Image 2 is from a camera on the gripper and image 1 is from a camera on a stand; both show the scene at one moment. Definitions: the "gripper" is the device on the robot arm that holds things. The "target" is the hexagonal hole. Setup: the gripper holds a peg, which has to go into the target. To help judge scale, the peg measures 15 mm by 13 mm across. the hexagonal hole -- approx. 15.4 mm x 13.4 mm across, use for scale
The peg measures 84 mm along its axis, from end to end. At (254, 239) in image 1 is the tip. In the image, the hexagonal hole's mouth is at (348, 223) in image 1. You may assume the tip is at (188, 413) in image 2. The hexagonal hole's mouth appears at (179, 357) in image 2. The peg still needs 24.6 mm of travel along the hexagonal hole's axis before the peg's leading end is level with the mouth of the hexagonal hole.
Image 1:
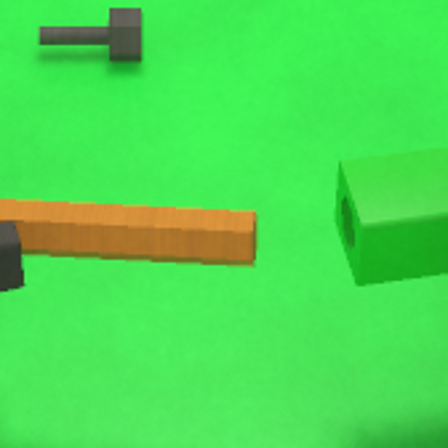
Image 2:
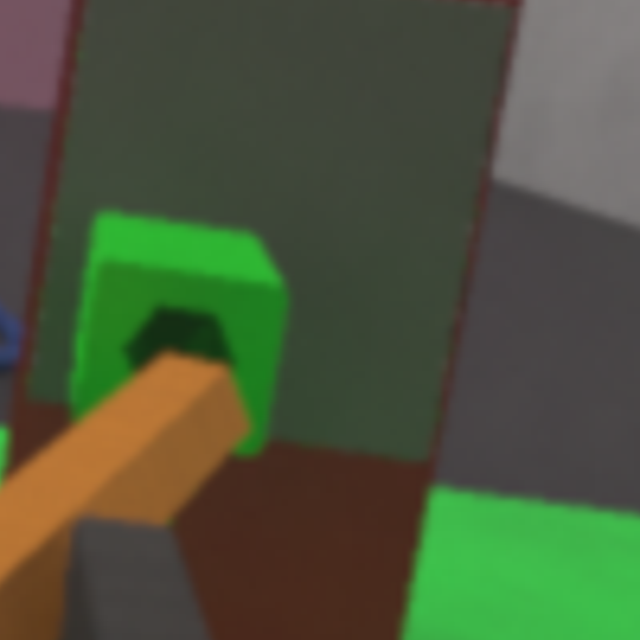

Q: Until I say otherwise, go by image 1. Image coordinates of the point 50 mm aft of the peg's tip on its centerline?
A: (63, 229)
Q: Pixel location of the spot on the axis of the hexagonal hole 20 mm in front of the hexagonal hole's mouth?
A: (272, 234)
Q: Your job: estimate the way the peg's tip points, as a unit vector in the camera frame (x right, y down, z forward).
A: [0.99, 0.06, -0.11]
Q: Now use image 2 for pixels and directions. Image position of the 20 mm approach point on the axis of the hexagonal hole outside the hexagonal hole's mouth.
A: (187, 395)
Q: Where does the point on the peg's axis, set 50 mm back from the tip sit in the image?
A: (44, 550)
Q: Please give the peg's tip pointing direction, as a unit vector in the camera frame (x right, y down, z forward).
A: [0.43, -0.14, 0.89]
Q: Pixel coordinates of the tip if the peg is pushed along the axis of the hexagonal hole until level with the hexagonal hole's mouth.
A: (178, 364)
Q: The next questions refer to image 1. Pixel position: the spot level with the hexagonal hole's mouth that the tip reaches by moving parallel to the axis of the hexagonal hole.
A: (347, 226)
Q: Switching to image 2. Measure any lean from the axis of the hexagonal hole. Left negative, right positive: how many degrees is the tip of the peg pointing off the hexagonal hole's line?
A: 18°
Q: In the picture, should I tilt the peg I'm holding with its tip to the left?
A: Yes
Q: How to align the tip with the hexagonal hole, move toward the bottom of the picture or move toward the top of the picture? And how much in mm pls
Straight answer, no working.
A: Up, 1.0 mm
